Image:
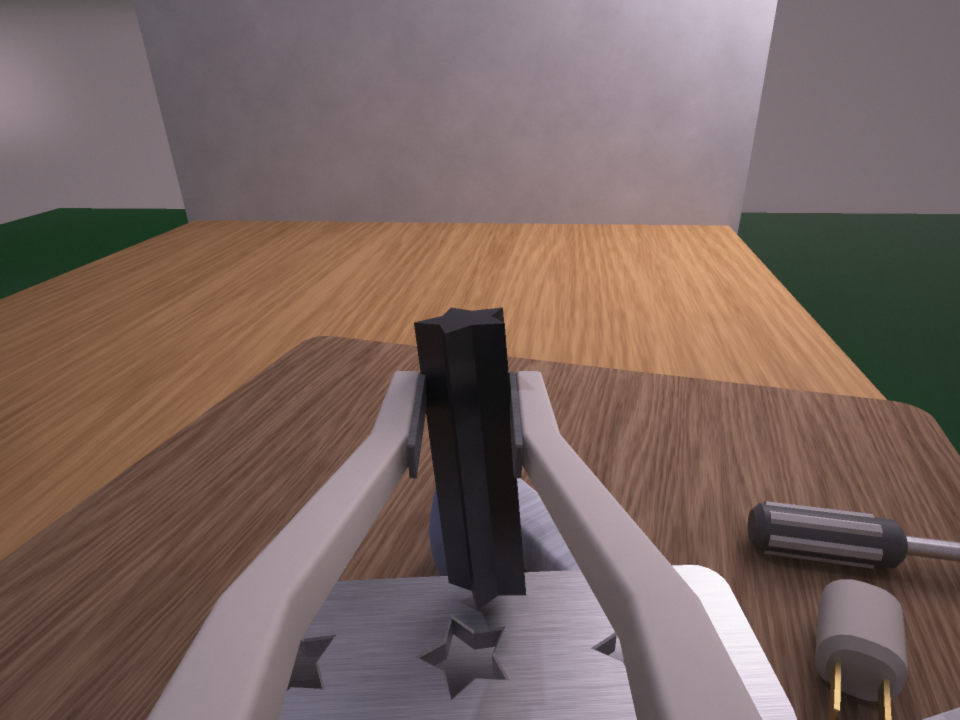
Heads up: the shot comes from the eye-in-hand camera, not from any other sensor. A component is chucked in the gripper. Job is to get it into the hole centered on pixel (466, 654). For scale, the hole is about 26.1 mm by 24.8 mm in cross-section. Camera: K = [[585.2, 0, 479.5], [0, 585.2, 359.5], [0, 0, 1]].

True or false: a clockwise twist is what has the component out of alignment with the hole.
True

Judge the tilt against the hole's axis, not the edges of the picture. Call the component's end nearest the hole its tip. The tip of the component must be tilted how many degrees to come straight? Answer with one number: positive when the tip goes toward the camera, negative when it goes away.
-7°

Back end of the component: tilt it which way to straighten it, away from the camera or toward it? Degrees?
Toward the camera, 7°

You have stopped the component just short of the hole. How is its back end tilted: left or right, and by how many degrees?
Left, 3°

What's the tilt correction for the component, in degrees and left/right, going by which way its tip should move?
3° left

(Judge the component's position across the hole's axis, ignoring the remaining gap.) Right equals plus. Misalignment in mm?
8.3 mm

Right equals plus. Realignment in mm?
-8.3 mm

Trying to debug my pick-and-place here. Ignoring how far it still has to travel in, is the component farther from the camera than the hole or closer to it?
Farther
